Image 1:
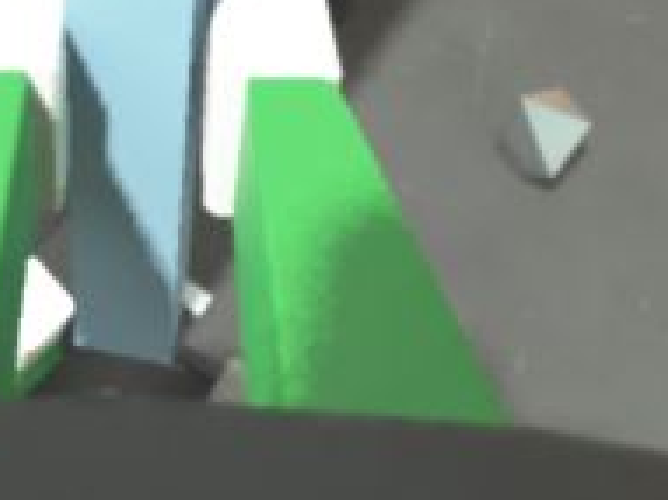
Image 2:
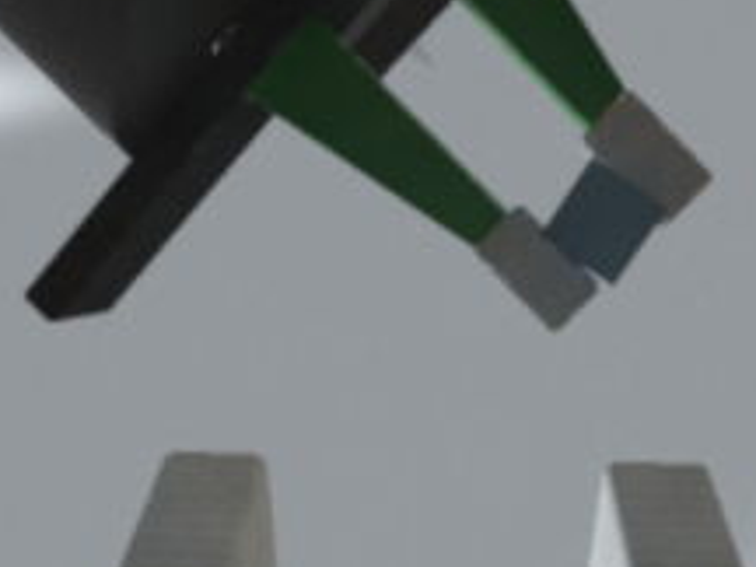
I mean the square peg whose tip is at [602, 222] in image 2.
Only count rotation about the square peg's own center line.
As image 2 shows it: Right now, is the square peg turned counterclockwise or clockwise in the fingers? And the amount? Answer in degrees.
counterclockwise, 11°
